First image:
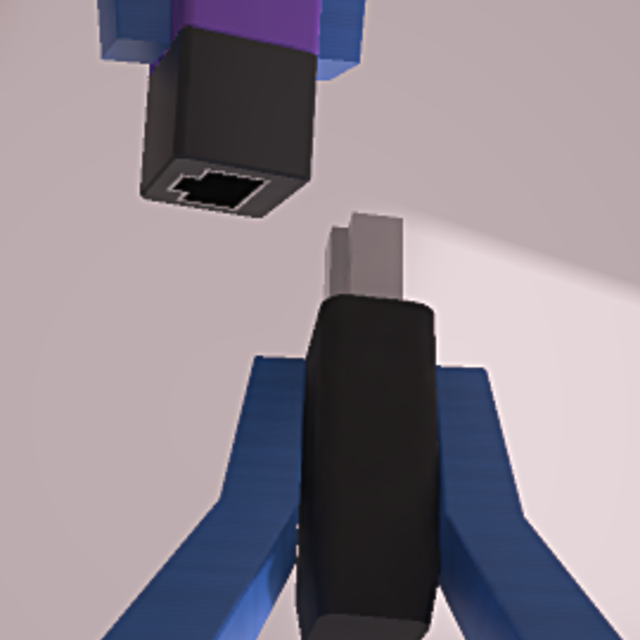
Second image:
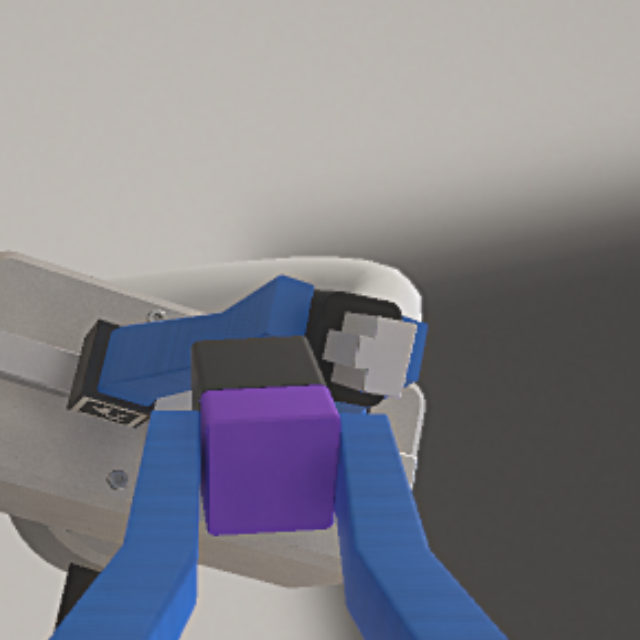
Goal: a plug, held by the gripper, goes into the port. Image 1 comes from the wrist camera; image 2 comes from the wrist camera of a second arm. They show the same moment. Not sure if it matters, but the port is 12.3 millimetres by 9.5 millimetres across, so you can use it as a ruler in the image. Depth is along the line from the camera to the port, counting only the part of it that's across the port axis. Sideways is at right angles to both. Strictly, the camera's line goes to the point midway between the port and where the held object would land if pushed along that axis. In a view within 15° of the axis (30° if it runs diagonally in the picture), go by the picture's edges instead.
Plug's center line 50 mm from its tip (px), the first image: [364, 594]
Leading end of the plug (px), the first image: [368, 240]
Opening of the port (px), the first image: [222, 190]
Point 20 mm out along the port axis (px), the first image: [211, 346]
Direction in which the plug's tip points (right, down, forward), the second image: [0.18, 0.18, -0.97]
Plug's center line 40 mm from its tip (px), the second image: [310, 339]
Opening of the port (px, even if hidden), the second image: [248, 391]
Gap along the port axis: 2.3 mm
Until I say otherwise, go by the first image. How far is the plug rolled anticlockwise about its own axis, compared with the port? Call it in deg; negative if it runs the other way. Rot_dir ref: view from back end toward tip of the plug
14.9
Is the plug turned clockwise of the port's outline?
No.
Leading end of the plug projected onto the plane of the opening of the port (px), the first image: [369, 224]
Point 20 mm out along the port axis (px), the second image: [233, 336]
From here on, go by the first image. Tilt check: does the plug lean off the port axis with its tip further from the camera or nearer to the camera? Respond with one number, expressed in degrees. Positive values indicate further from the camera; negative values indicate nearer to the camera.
21.4
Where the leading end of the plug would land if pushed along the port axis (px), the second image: [393, 364]
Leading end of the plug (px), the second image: [389, 358]
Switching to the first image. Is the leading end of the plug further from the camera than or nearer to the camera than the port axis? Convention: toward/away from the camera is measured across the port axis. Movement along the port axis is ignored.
Further
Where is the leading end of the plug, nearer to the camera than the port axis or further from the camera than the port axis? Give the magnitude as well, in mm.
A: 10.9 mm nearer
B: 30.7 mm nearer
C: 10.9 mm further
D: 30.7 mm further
C
